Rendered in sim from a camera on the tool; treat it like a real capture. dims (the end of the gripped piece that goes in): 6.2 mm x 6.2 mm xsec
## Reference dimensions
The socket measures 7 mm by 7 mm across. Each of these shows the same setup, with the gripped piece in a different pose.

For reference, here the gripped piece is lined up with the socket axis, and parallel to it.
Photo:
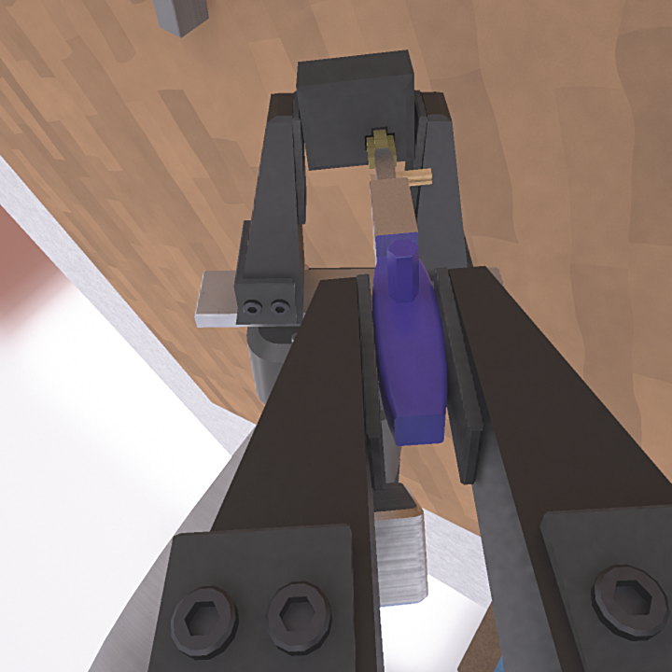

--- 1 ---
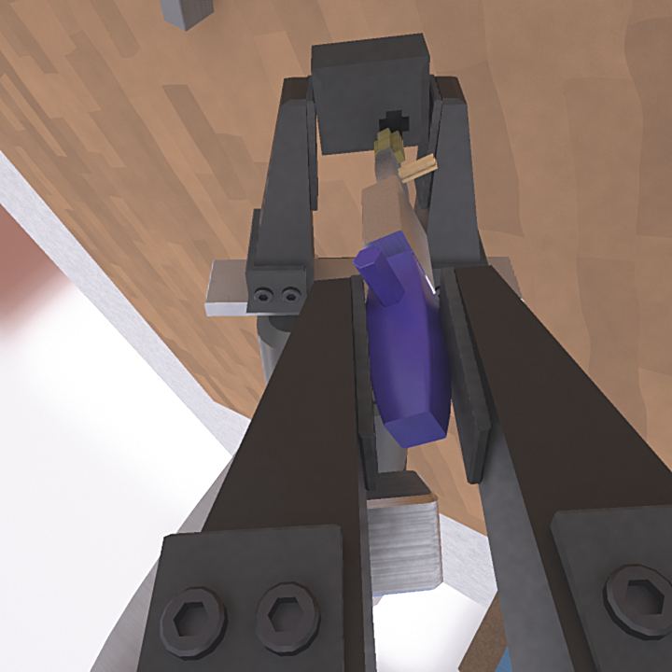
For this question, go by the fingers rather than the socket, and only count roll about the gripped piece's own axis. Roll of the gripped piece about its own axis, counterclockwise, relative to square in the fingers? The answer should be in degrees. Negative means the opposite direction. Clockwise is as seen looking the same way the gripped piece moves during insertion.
22
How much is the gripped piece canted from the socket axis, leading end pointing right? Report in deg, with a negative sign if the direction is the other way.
2
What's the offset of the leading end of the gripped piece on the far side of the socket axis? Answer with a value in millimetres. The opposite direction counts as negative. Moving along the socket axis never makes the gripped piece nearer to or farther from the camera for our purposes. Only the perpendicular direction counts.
2
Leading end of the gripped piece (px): (388, 140)
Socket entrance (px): (394, 125)
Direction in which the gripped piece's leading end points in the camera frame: [0.02, -0.73, 0.68]
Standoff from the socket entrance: 2 mm

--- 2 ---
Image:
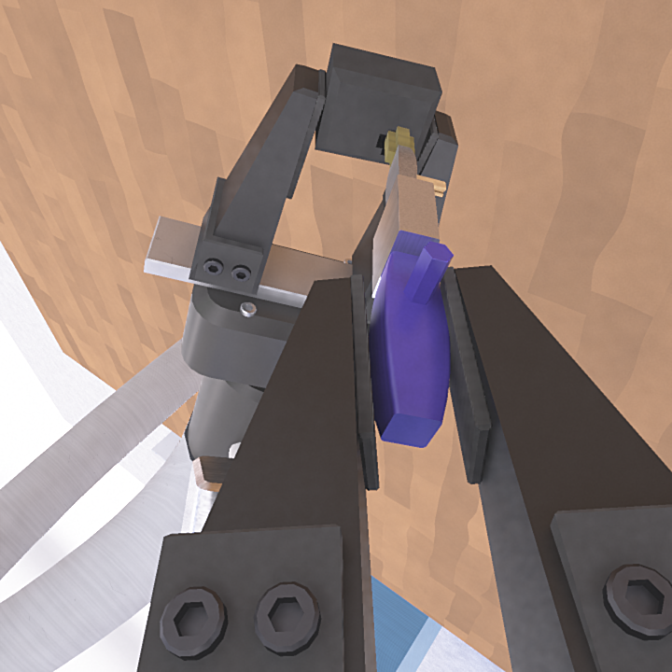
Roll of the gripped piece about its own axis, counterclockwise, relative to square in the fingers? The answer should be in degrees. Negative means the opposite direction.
-20
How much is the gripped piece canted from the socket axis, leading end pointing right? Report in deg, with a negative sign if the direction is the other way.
4
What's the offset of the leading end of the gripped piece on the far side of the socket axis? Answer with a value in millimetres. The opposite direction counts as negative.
-4
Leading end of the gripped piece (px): (399, 139)
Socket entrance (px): (391, 143)
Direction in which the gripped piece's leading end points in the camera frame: [0.06, -0.74, 0.67]
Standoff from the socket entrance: 6 mm

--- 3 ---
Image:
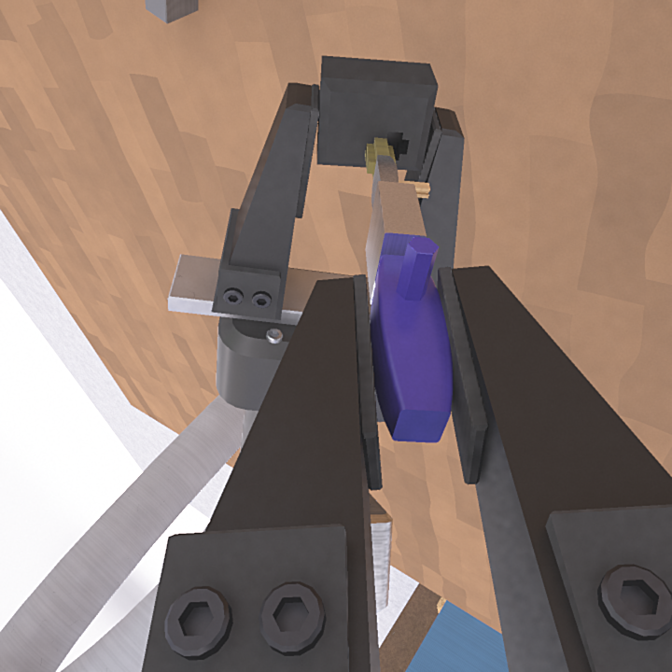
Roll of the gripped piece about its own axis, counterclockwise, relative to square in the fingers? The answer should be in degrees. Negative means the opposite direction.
-12
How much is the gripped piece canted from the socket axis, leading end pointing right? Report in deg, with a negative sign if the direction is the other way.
0
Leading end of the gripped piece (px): (378, 149)
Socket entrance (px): (393, 146)
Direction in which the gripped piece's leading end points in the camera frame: [-0.02, -0.70, 0.71]
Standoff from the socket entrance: 1 mm
